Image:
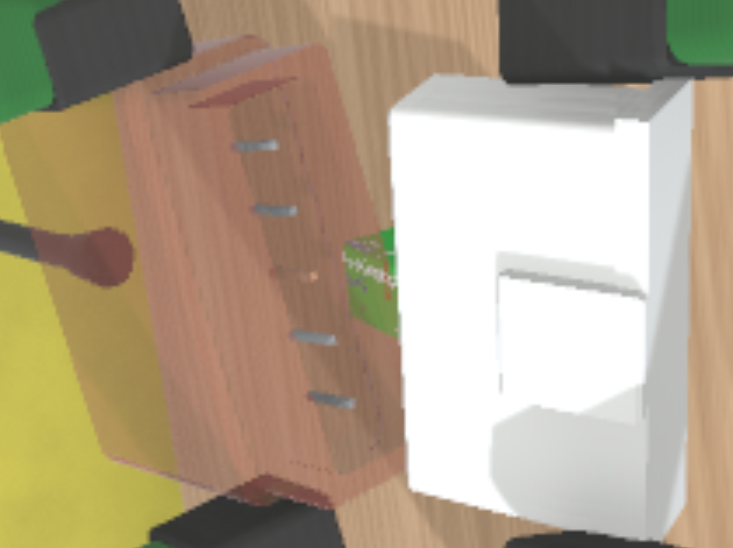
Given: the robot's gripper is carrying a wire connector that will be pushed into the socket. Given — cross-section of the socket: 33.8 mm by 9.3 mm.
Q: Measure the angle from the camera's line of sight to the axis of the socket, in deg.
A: 39
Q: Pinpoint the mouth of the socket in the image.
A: x=324, y=277
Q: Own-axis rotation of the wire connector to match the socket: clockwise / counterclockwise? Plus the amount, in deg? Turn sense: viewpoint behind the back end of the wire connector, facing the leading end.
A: 0 degrees
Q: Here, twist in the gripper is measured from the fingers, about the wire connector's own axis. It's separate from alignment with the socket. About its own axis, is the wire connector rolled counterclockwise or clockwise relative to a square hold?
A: Counterclockwise
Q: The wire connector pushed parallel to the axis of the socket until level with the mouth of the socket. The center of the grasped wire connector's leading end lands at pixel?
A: x=322, y=278
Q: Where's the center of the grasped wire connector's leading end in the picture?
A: x=420, y=286
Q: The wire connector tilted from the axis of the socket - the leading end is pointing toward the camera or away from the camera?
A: Toward
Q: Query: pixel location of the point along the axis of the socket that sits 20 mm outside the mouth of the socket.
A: x=506, y=293
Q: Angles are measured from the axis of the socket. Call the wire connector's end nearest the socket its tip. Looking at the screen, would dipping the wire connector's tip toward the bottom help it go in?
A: Yes
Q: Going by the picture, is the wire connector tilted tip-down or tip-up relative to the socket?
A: tip-up
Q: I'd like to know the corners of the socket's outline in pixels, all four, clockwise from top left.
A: x=225, y=108, x=311, y=72, x=418, y=436, x=337, y=479
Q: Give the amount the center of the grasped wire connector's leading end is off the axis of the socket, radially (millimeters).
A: 0.2
